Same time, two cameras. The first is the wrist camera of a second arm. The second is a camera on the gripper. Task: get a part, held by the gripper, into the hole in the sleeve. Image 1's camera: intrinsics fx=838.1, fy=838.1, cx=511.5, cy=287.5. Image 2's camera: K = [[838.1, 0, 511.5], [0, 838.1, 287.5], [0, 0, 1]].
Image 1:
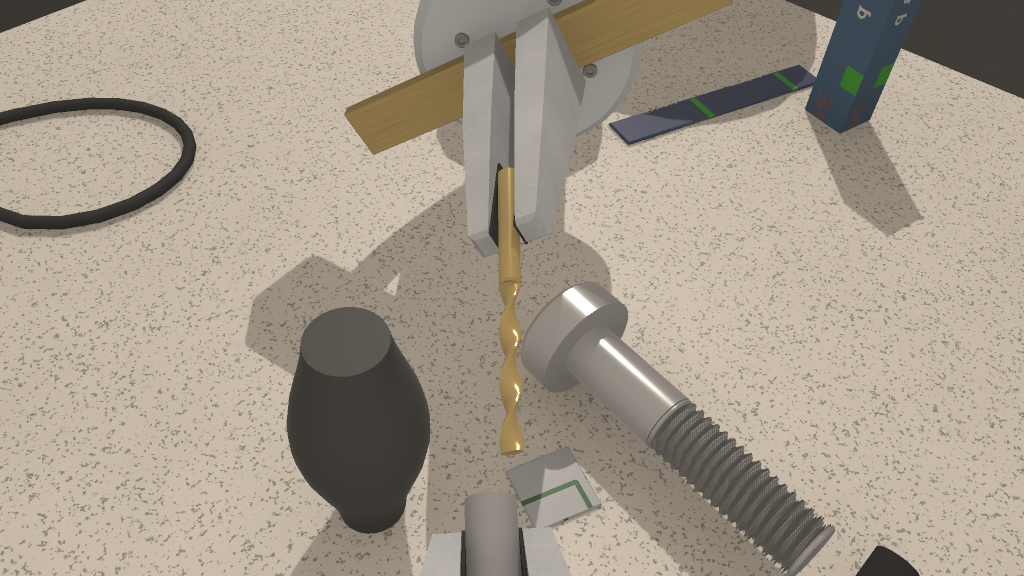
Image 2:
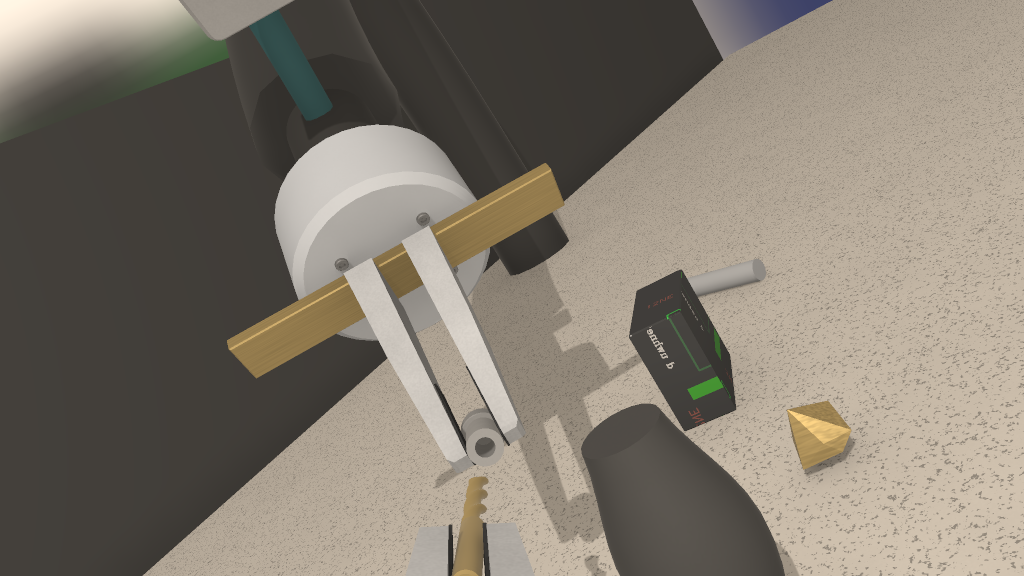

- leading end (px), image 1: (512, 452)
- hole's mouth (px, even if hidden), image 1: (490, 499)
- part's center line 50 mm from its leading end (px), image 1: (509, 262)
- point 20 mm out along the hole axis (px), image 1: (486, 411)
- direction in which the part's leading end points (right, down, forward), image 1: [0.01, 0.85, -0.52]
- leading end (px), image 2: (478, 481)
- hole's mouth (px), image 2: (485, 447)
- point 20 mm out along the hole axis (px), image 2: (487, 461)
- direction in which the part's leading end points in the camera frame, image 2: [-0.01, 0.00, 1.00]
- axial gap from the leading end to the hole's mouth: 12.0 mm
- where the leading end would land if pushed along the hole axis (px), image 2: (477, 471)
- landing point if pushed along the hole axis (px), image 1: (515, 506)
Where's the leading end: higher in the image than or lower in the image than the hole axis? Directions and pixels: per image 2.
lower
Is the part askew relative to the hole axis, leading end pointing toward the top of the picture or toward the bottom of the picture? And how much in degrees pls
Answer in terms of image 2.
0°
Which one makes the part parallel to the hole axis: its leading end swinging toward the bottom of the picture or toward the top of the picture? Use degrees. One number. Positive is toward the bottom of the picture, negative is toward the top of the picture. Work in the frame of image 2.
0
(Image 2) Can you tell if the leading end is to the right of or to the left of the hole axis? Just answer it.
left
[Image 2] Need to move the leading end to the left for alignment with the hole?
no
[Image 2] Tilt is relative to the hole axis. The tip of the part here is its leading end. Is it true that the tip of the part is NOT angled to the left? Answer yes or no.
yes
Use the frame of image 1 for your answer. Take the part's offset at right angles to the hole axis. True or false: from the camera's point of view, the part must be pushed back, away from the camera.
False
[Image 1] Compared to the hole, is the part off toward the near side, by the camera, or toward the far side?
Toward the far side, 5.1 mm.
